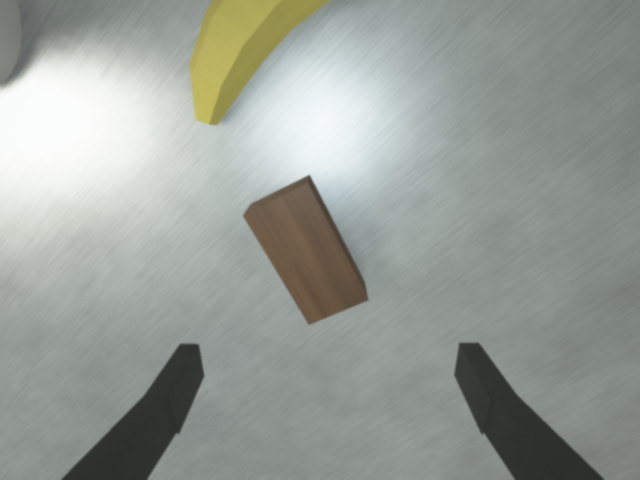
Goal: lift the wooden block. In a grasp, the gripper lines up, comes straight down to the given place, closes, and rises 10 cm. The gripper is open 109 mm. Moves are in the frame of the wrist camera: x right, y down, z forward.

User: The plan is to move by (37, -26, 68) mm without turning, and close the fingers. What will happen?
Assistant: A finger hits the wooden block on the way in.
